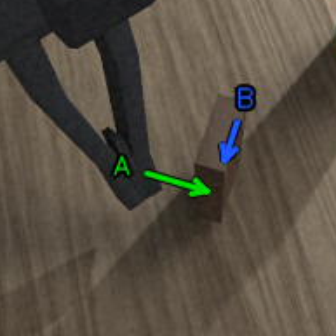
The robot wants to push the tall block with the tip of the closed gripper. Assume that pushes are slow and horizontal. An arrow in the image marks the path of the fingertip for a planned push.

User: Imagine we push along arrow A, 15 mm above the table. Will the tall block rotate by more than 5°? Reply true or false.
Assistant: true
